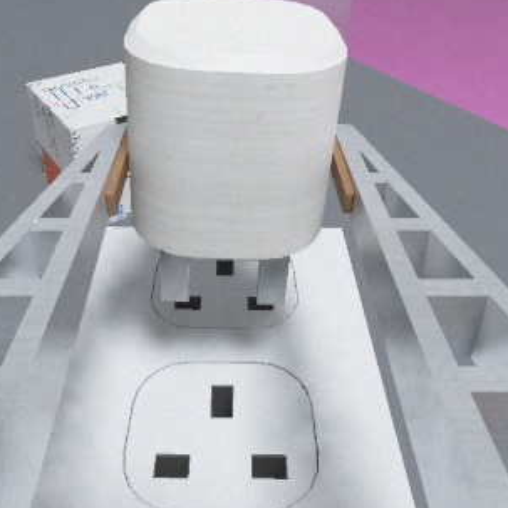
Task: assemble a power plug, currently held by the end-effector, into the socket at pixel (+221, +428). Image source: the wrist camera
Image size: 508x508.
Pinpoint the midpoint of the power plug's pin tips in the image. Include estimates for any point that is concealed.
(223, 271)

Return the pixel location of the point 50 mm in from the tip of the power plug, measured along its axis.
(232, 83)

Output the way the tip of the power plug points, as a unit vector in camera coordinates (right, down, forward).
[-0.05, 0.87, 0.49]

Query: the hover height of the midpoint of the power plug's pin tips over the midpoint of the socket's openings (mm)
30.2 mm

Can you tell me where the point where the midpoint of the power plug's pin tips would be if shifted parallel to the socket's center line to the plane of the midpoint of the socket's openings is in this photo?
(223, 356)

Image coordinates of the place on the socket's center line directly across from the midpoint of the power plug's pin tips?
(220, 338)

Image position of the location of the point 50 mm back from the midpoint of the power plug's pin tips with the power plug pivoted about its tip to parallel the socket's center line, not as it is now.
(221, 82)

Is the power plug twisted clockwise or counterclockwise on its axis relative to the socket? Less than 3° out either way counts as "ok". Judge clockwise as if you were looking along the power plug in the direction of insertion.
ok

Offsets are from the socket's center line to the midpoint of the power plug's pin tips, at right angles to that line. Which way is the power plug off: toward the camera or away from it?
Away from the camera, 21.6 mm.
